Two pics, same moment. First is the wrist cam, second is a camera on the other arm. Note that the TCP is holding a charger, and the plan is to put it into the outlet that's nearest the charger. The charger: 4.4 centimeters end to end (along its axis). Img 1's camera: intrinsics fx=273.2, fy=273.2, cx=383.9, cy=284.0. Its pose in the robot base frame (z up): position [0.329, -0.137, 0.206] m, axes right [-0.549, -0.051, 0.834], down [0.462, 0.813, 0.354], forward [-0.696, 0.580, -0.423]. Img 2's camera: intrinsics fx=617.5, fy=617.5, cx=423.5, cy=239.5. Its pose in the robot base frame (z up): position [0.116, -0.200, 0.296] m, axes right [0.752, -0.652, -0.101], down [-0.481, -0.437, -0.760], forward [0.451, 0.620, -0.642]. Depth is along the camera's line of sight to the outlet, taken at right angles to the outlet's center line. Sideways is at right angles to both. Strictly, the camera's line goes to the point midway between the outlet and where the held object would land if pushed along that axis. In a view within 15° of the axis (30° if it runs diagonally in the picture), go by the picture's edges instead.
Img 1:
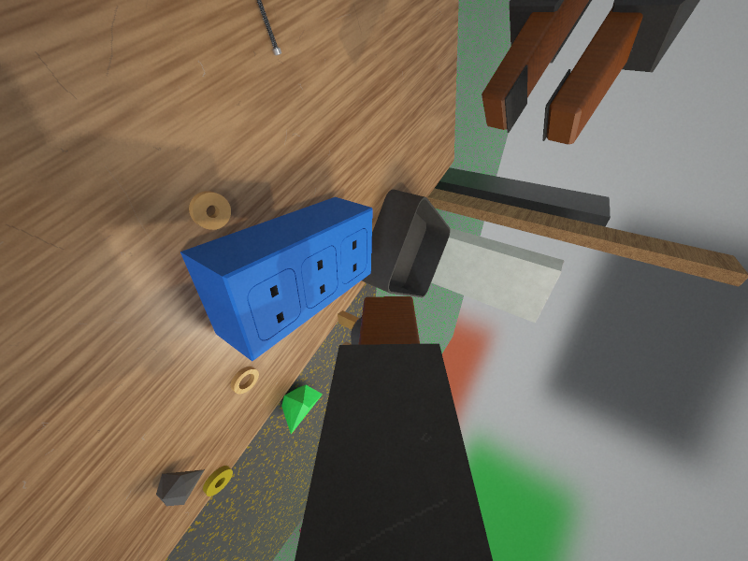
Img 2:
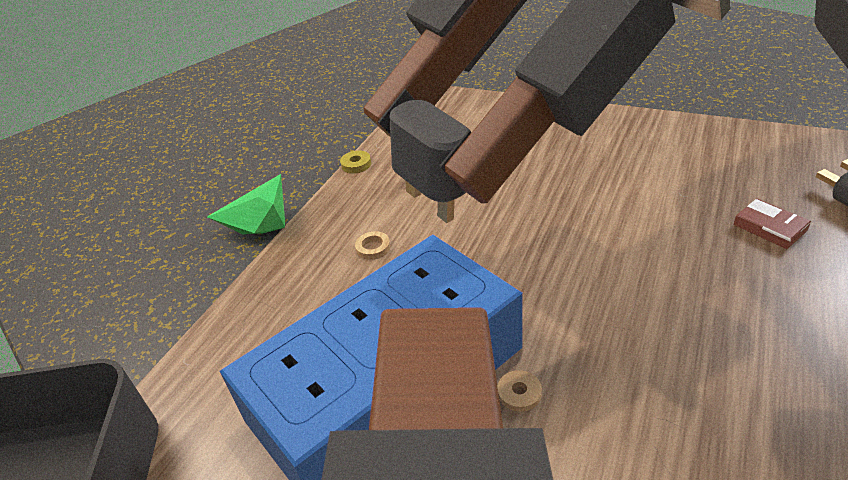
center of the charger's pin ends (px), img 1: [341, 332]
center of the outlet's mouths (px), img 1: [277, 304]
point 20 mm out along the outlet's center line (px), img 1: [299, 317]
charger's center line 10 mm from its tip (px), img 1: [355, 339]
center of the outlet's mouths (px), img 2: [435, 283]
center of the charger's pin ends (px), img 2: [429, 205]
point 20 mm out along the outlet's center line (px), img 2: [431, 253]
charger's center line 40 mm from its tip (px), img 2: [430, 129]
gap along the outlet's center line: 52.8 mm
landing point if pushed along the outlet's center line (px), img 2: [439, 290]
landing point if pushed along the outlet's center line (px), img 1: [278, 297]
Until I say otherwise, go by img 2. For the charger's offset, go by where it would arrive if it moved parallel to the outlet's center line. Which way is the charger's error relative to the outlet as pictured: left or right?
Right
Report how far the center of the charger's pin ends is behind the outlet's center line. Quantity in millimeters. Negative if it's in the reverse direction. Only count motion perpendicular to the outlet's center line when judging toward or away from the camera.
-5.3
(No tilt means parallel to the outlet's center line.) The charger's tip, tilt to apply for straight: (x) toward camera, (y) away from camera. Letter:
x
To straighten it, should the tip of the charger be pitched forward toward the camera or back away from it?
The tip should be pitched forward toward the camera.
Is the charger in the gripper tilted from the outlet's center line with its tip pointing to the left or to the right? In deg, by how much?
left, 6 degrees
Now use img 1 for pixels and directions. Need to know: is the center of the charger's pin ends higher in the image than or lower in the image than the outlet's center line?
higher
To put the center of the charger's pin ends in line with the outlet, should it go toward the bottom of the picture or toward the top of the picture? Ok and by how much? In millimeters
down, 4.6 mm
